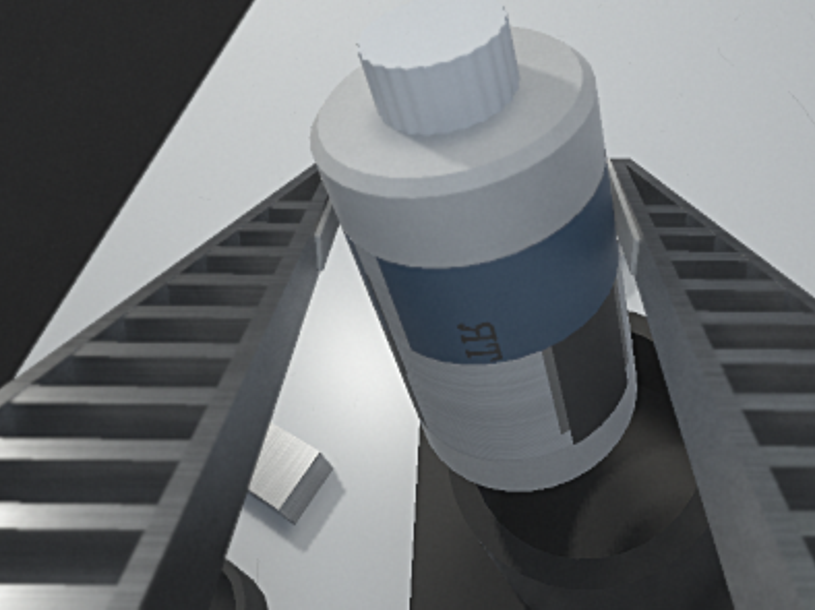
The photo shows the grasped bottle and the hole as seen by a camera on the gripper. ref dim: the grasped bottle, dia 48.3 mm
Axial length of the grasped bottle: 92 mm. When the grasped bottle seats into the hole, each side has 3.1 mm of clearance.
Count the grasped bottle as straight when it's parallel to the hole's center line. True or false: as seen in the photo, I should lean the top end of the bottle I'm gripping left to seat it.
True
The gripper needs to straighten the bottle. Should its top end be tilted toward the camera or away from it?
toward
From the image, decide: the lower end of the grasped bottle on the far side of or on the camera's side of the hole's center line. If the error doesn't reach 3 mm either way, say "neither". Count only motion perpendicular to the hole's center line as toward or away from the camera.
far side
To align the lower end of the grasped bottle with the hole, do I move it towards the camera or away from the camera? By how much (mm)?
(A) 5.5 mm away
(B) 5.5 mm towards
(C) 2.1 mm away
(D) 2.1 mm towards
B
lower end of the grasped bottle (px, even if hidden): [527, 389]
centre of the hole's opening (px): [583, 428]
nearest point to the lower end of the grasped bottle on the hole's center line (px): [570, 394]
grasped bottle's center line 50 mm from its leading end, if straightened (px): [461, 246]
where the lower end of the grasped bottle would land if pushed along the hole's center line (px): [542, 422]
